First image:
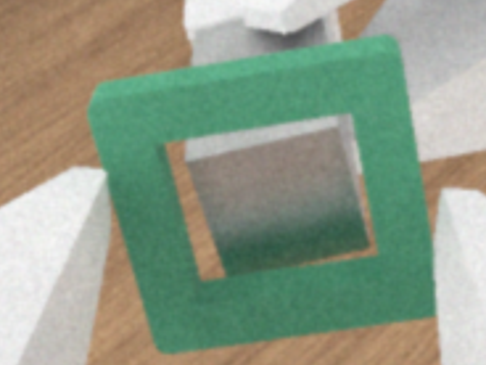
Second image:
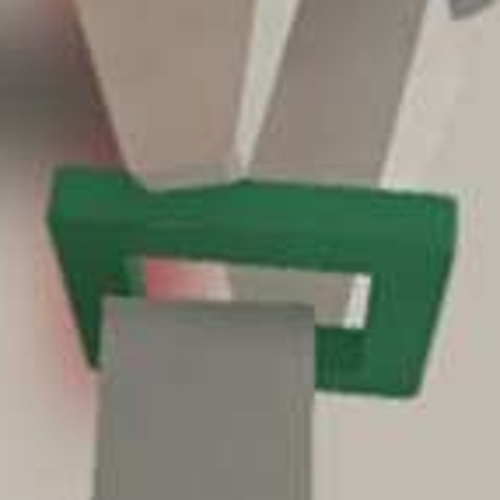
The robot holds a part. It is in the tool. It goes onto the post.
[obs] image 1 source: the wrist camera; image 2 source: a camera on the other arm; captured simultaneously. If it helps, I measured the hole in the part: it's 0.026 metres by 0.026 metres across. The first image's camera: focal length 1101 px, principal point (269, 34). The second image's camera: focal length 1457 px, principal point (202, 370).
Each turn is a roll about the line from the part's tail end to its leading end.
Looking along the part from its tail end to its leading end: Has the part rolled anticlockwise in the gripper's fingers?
Yes
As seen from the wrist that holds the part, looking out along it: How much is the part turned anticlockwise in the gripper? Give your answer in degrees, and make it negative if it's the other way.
+14
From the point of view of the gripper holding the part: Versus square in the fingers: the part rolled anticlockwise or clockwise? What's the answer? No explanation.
Anticlockwise
